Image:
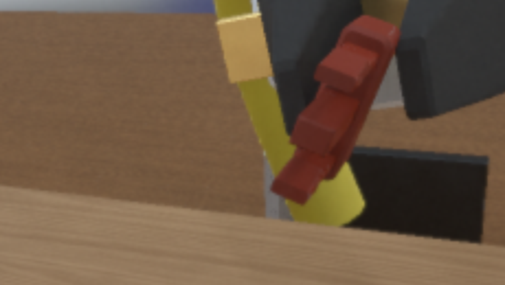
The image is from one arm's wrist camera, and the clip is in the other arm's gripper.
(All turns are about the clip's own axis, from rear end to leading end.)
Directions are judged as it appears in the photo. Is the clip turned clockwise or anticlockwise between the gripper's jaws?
clockwise

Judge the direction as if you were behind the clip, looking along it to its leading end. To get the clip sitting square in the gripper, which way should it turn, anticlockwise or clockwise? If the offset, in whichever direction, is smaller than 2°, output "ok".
clockwise
